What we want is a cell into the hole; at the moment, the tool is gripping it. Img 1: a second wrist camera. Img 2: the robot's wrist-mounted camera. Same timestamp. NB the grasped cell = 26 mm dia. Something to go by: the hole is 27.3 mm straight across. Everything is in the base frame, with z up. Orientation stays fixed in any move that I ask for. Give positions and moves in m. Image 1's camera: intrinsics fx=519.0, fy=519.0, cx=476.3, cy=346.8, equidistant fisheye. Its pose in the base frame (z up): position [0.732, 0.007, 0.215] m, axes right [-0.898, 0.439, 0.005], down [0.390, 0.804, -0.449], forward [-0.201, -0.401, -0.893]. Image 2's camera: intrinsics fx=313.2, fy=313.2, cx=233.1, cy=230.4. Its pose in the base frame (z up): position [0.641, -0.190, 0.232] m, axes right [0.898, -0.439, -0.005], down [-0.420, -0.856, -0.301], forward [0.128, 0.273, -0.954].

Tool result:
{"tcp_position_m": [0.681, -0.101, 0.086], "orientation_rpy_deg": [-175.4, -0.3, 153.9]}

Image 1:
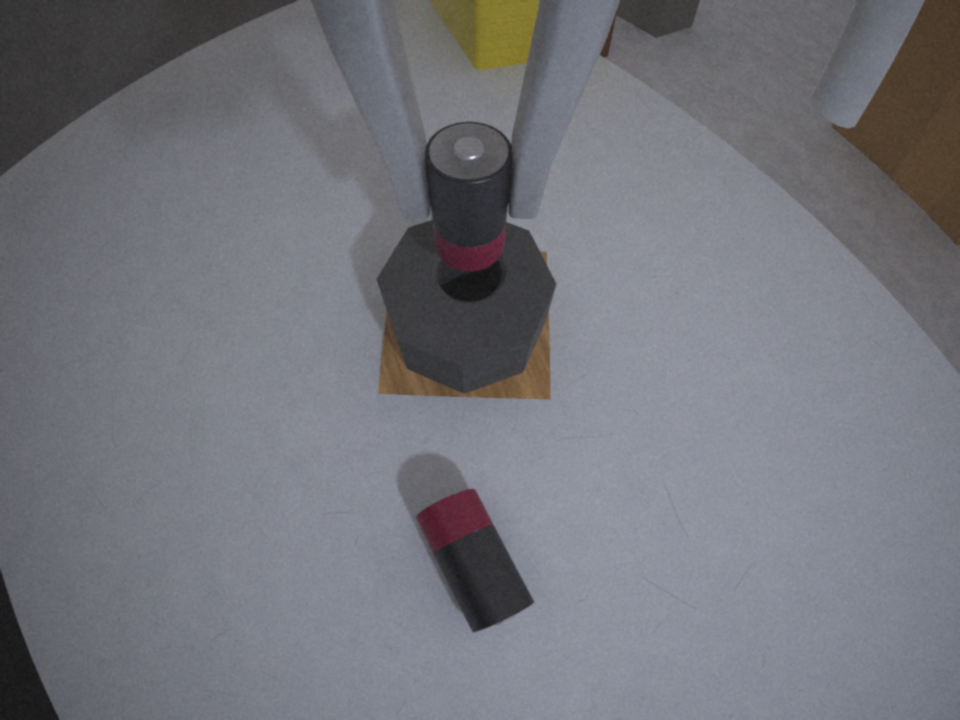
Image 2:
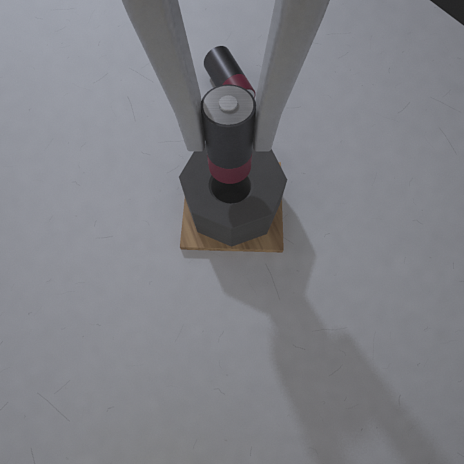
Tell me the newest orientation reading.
[-175.4, -0.3, 153.9]
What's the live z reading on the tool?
0.086 m
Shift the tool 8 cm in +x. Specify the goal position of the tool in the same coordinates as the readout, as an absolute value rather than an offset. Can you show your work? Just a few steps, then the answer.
Now at [0.681, -0.101, 0.086]
Move by [0.080, 0.000, 0.000]
x: 0.681 + 0.080 = 0.761
y: -0.101 + 0.000 = -0.101
z: 0.086 + 0.000 = 0.086
Final answer: [0.761, -0.101, 0.086]
